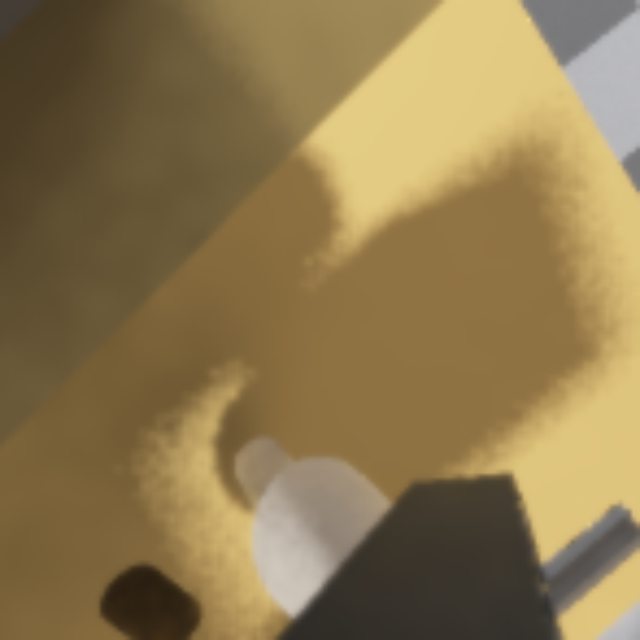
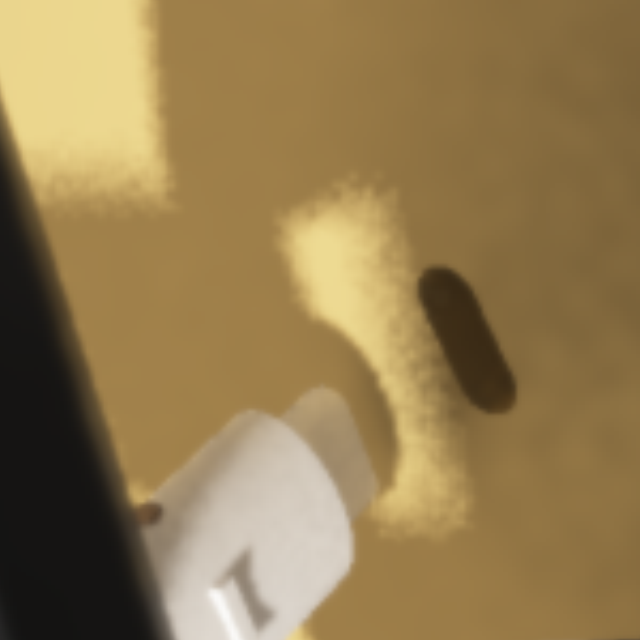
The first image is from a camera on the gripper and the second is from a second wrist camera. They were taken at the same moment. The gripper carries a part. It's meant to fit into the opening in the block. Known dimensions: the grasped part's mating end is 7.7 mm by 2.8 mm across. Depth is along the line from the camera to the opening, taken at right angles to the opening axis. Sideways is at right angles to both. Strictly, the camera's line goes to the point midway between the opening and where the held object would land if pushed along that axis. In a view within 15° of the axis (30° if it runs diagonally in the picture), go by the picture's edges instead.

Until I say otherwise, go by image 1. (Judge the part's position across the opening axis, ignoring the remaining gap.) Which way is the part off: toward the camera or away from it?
Toward the camera, 4.0 mm.
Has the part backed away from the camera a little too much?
No
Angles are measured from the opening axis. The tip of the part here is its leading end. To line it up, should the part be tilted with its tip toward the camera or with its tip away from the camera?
Tilt it 7.0° with its tip toward the camera.
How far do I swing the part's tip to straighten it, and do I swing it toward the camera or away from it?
7.0°, toward the camera
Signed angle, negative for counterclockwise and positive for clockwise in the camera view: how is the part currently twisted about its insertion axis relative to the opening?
13.8°
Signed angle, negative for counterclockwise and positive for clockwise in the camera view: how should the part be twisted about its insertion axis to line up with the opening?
-13.8°
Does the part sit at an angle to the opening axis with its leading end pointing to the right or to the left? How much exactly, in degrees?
Right, 0.4 degrees
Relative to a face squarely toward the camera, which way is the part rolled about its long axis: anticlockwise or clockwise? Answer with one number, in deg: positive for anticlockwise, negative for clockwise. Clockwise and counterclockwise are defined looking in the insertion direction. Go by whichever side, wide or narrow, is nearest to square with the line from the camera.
-12.1
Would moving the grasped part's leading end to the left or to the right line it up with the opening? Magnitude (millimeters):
Left, 9.1 mm
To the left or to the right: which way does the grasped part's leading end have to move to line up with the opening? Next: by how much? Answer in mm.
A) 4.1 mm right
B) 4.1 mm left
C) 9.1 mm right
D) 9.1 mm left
D
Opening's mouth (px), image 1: (152, 610)
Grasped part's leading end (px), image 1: (269, 486)
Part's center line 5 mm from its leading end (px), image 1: (315, 534)
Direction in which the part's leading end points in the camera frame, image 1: [-0.60, -0.31, 0.73]
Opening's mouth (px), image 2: (466, 340)
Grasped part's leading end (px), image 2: (344, 442)
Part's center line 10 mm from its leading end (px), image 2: (239, 548)
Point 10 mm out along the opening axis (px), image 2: (352, 425)
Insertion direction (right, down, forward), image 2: [0.66, -0.39, 0.64]
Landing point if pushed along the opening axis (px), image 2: (372, 421)
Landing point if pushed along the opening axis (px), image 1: (244, 461)
